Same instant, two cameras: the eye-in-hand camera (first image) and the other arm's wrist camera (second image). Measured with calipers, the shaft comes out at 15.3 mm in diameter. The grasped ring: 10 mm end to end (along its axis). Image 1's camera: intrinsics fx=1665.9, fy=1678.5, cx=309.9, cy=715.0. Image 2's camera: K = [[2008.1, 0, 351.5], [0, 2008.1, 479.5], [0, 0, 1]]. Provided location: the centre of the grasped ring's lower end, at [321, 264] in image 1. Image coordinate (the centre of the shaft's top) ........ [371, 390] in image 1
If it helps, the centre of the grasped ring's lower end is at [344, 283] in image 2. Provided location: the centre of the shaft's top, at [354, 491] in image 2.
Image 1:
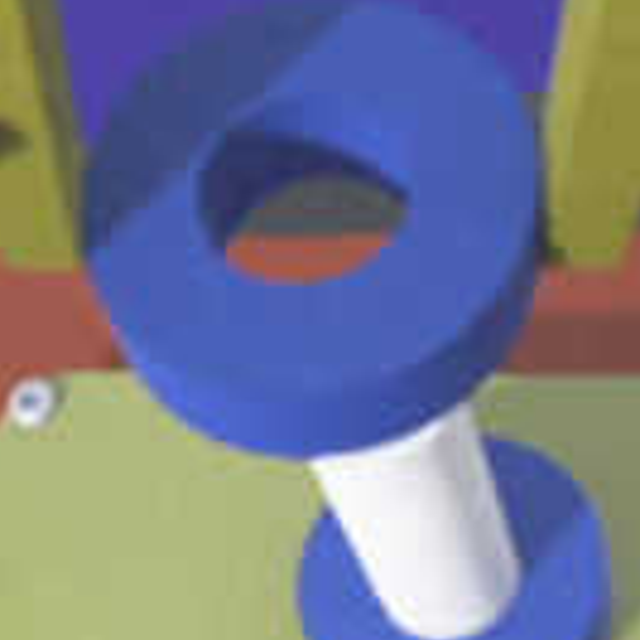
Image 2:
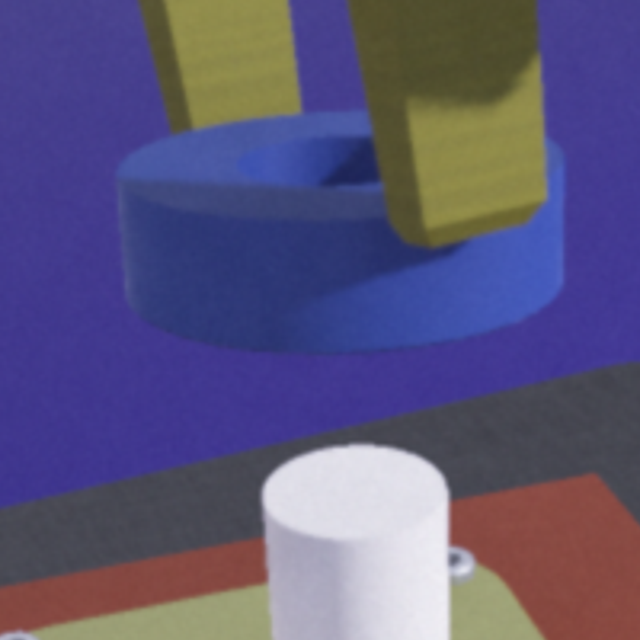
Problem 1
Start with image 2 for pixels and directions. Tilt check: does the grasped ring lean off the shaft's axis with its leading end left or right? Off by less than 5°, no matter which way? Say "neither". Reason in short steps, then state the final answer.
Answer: Leading end at [344, 283]
10 mm back along its center line: [340, 159]
If it were straight, that would be at [339, 164]
The difference has a component of 0.6 px right
At about 12.99 px/mm, that's 0.6 / 12.99 = 0.0 mm
Its tail end leans asin(0.0 / 10) = 0° that way
Final answer: neither
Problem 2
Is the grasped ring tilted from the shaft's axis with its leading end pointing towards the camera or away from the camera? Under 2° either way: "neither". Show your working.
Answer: If it were straight, the grasped ring would be seen about 66° from end-on
It's seen about 73° from end-on
Its tail end leans 73 - 66 = 7° away from the camera, so its leading end points towards the camera
Final answer: towards
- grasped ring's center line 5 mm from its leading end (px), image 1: [312, 227]
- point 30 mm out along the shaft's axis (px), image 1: [281, 173]
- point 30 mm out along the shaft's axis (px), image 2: [339, 151]
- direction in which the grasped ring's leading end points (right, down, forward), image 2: [0.04, 0.92, 0.39]
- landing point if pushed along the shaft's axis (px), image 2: [353, 489]
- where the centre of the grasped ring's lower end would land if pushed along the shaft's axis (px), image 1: [373, 390]
